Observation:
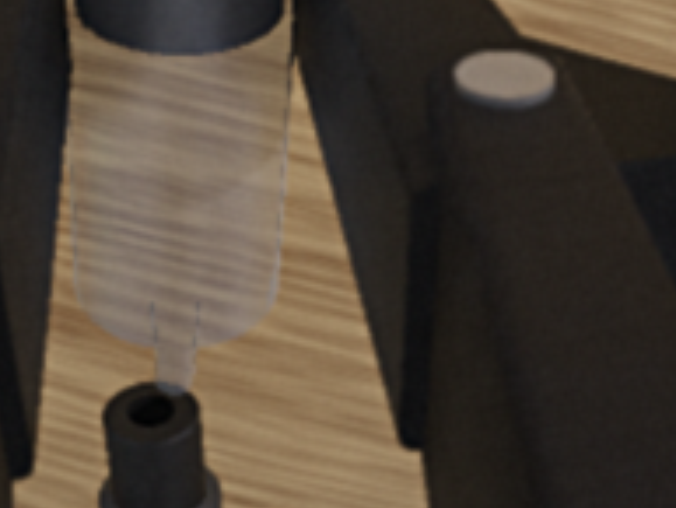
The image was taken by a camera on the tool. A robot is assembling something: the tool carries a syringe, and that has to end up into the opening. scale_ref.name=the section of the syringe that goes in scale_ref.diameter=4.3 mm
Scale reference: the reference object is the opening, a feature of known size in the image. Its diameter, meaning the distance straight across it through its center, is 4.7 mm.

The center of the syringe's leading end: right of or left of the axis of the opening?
right
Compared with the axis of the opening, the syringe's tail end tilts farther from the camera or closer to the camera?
closer
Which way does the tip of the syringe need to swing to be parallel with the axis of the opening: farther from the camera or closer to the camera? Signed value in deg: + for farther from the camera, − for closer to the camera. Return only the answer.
-4
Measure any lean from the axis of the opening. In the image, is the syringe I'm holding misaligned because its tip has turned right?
No
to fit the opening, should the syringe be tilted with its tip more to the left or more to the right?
right
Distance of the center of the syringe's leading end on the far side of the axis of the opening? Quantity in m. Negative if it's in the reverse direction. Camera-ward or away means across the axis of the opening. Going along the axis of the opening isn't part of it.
+0.0006
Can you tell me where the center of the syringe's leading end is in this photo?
(174, 381)
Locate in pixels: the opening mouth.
(151, 410)
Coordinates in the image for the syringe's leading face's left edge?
(156, 382)
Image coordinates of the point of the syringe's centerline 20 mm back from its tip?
(177, 215)
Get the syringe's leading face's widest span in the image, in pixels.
36
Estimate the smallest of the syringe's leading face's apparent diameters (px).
25
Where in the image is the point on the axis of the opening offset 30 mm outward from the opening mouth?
(124, 143)
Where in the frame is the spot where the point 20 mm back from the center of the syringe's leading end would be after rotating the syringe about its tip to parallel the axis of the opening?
(159, 207)
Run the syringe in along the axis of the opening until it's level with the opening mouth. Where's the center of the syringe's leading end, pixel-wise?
(176, 404)
